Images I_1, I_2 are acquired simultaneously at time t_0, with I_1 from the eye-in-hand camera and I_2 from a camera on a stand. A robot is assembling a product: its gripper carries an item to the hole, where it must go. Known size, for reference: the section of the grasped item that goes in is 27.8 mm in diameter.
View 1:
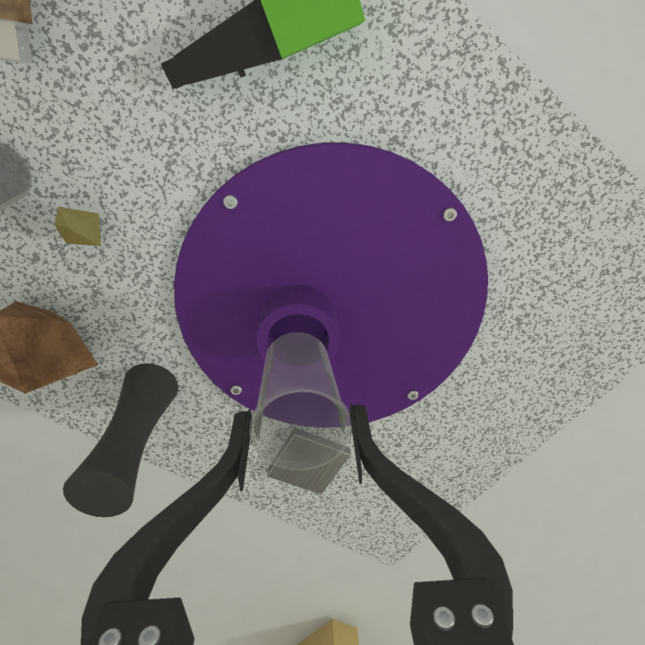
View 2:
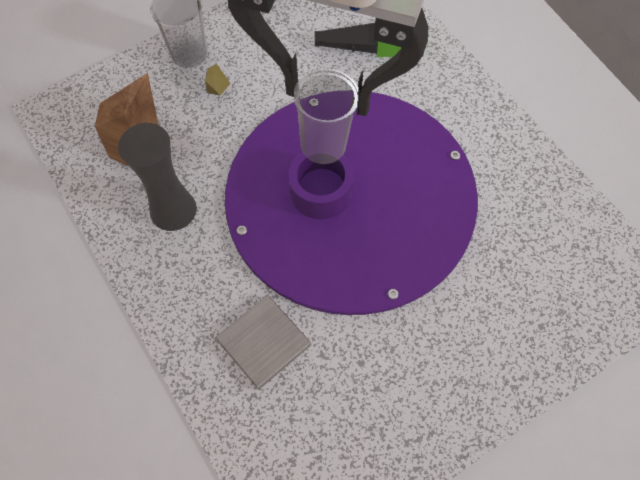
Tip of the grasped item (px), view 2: [323, 144]
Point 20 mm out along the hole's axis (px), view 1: [298, 363]
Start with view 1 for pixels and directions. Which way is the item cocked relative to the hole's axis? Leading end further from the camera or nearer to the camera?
Further
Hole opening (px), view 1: [298, 341]
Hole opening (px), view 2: [321, 174]
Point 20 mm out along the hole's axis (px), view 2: [320, 157]
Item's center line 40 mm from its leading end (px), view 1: [300, 416]
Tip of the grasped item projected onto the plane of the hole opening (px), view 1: [297, 330]
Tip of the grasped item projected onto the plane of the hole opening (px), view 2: [323, 166]
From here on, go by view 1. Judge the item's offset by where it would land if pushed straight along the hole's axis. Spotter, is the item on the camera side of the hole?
Yes
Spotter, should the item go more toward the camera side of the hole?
No
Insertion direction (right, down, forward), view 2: [0.02, 0.42, 0.91]
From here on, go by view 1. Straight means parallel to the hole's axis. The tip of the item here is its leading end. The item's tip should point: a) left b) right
b
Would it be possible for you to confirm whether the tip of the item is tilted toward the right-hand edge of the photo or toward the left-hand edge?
It is tilted toward the left-hand edge.
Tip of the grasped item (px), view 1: [296, 359]
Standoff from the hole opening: 25.7 mm
